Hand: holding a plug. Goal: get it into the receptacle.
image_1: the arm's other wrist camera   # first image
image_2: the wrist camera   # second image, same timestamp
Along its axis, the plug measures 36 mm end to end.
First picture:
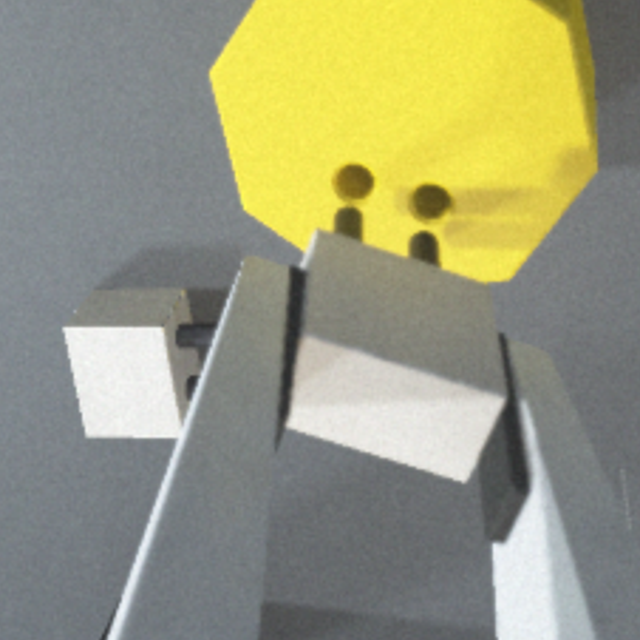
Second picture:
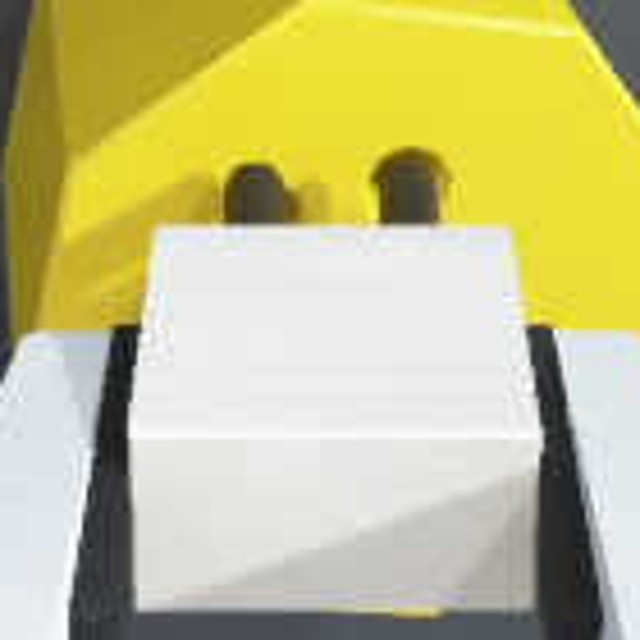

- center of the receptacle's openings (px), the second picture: [335, 206]
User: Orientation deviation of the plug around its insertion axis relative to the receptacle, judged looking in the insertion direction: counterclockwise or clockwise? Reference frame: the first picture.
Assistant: clockwise
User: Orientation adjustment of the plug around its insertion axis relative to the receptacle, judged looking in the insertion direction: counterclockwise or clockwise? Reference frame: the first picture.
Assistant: counterclockwise
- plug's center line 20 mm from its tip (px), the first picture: [386, 319]
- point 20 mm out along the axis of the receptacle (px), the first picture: [367, 267]
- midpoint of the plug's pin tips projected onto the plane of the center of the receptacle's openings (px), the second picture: [321, 162]
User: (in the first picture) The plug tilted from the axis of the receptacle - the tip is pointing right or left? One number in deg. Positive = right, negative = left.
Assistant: -11
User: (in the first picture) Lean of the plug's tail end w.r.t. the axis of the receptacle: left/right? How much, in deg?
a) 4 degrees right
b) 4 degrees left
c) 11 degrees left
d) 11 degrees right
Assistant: d
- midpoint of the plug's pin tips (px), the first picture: [386, 231]
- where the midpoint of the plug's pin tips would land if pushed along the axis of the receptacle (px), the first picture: [390, 218]
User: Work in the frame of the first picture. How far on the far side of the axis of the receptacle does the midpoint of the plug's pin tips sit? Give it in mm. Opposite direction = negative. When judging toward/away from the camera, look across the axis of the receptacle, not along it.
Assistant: 4.2
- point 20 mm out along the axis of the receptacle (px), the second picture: [389, 359]
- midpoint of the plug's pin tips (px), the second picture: [330, 188]
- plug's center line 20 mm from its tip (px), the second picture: [332, 352]
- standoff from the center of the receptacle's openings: 3.8 mm
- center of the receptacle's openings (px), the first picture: [393, 193]
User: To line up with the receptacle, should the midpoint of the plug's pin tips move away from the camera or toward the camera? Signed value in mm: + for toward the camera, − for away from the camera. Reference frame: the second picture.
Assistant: -4.2
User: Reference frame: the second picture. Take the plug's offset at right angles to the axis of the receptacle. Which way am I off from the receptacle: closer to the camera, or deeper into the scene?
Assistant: Closer to the camera.
